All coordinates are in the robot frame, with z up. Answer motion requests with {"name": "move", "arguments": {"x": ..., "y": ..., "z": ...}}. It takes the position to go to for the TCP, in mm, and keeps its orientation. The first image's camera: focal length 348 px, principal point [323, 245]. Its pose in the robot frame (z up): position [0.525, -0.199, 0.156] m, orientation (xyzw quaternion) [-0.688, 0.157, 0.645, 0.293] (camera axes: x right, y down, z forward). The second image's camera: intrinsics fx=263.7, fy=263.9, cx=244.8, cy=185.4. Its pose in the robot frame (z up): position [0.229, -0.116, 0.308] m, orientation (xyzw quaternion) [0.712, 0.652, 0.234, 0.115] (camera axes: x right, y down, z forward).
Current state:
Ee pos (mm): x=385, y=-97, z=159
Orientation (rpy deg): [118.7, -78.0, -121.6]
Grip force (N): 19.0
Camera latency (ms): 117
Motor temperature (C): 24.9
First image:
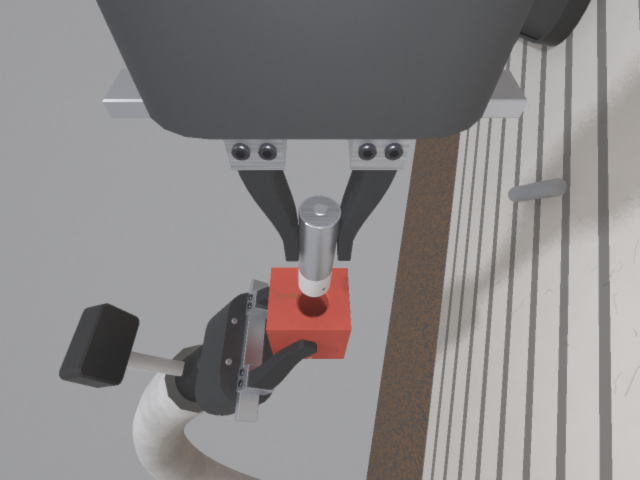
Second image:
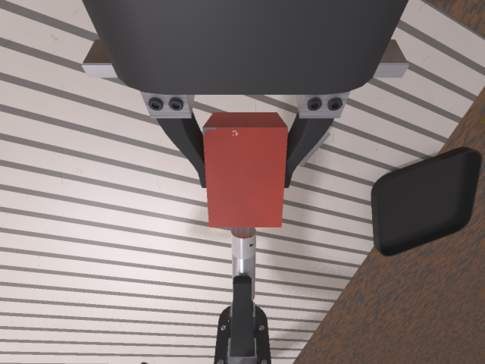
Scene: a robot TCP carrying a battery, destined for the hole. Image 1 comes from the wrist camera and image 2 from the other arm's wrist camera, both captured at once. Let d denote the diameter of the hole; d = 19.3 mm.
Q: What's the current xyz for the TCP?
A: x=385, y=-97, z=159
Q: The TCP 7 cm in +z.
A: {"name": "move", "arguments": {"x": 385, "y": -97, "z": 229}}
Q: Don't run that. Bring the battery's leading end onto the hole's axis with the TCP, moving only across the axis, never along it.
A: {"name": "move", "arguments": {"x": 385, "y": -99, "z": 159}}
